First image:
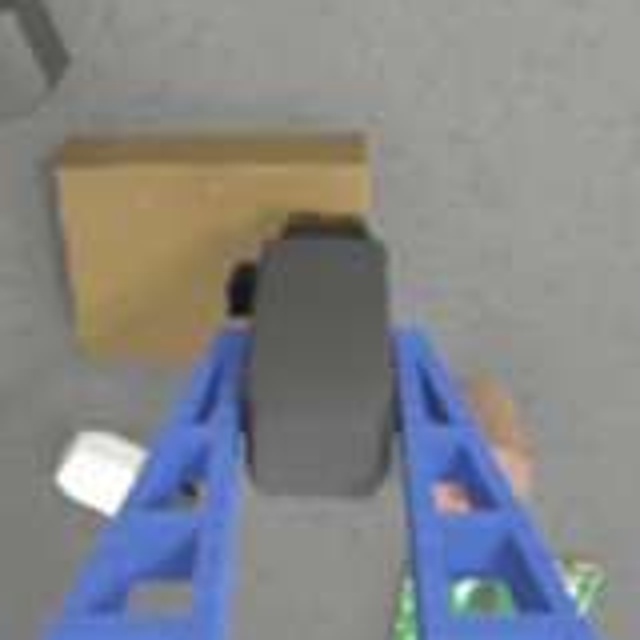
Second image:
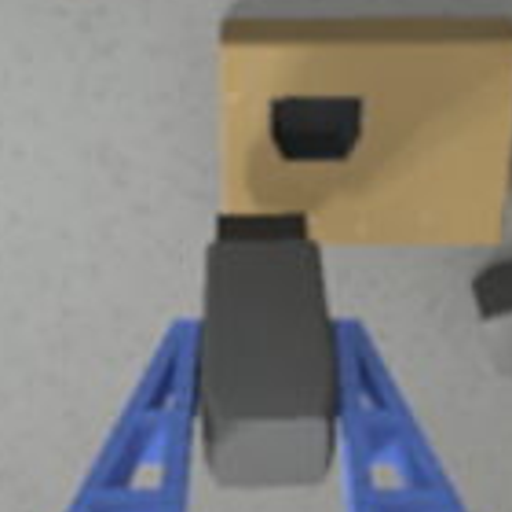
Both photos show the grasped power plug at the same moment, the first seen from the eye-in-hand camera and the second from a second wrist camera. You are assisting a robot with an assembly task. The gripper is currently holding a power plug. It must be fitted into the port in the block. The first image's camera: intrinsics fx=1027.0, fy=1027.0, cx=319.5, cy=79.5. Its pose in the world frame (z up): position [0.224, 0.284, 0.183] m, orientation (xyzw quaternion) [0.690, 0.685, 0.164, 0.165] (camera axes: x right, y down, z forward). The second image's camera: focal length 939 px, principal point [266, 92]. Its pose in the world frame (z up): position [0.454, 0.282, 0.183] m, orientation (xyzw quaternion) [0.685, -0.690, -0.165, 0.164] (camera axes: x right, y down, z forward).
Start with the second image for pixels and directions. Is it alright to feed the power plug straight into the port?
No. Tilt the power plug's tail end 2° nearer to the camera, pivoting on its tip. Move the power plug 12.1 mm to the right and 19.2 mm nearer to the camera. Then slide it straight in.
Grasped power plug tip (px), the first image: [326, 244]
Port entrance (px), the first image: [271, 290]
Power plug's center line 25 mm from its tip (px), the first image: [322, 329]
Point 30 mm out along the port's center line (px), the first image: [264, 395]
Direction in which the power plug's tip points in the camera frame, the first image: [0.03, -0.42, 0.91]
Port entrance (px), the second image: [315, 129]
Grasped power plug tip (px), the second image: [261, 240]
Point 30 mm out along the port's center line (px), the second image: [323, 212]
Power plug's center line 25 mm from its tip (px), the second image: [265, 326]
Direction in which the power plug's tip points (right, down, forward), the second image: [-0.03, -0.48, 0.87]
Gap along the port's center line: 11.3 mm
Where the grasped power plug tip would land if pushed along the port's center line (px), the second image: [261, 209]
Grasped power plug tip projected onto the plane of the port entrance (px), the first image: [325, 210]
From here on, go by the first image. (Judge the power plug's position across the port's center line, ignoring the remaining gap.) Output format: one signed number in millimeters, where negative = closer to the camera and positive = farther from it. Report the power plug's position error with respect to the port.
-20.1
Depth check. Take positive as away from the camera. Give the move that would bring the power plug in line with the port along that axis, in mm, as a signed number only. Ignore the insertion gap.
+20.1
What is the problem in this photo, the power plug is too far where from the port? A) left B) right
B
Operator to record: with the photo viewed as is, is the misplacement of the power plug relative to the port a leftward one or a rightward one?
Rightward
